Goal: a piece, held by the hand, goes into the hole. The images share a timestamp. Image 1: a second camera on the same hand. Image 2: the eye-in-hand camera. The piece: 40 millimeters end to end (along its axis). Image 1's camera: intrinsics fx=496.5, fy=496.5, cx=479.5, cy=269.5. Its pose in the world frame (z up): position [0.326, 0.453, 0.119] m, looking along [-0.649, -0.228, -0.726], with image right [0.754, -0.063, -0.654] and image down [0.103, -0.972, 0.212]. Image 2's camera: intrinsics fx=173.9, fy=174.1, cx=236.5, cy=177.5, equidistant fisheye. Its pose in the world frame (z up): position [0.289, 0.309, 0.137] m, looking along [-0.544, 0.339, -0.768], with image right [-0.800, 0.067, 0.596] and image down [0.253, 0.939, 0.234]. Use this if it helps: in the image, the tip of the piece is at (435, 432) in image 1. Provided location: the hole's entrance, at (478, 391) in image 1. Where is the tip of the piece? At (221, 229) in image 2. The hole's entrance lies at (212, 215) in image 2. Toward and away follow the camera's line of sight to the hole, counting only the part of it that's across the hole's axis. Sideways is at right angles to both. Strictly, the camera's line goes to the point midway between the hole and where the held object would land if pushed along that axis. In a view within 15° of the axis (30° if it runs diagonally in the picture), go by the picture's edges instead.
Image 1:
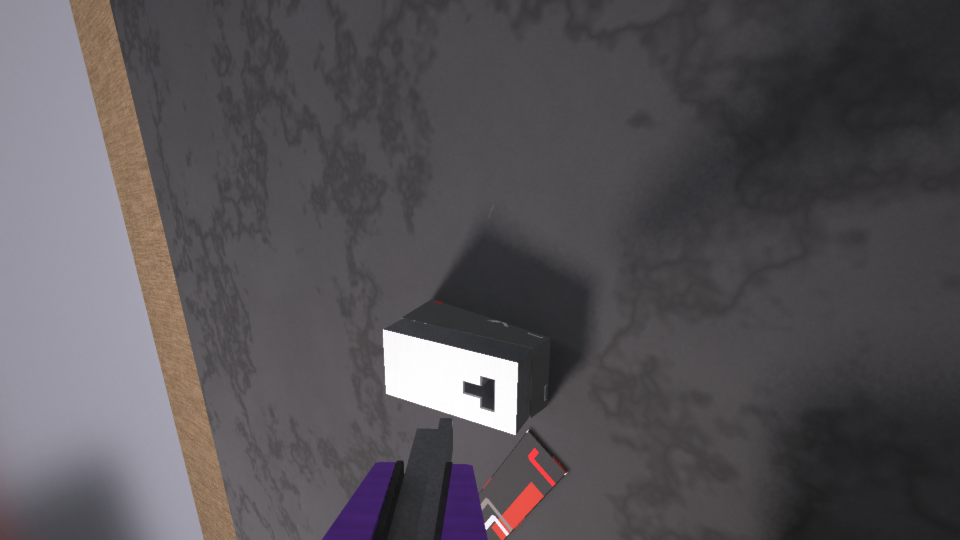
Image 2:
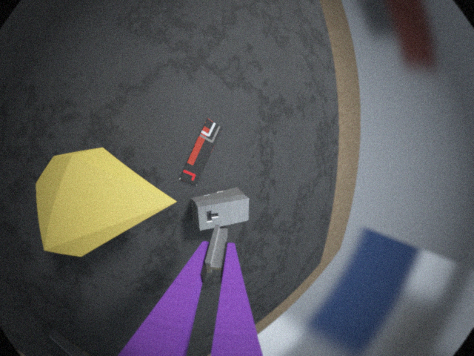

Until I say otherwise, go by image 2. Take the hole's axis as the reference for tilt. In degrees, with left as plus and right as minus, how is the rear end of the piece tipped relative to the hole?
+24°
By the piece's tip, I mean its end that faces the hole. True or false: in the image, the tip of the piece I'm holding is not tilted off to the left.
True
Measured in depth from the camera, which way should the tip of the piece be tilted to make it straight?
Toward the camera
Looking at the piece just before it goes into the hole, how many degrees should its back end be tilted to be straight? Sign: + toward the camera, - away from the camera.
-12°
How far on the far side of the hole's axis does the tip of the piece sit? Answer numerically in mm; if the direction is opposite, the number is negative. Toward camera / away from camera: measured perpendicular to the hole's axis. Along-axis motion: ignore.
0.0
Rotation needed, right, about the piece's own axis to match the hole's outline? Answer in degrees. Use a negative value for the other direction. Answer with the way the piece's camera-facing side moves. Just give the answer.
0
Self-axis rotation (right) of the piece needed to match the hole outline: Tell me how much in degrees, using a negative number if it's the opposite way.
0
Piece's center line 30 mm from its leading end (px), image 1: (415, 525)
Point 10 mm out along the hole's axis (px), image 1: (461, 408)
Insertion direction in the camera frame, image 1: [0.47, -0.25, 0.84]
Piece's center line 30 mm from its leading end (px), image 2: (216, 256)
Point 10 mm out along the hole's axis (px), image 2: (216, 221)
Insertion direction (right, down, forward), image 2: [-0.41, -0.26, 0.87]
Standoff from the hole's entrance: 22.8 mm
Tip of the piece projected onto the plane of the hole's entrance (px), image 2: (212, 215)
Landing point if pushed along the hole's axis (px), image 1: (478, 391)
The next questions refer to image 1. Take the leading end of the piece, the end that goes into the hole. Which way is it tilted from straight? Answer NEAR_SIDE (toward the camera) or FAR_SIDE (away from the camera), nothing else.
FAR_SIDE
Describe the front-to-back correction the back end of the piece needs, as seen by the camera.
Leaning away from the camera
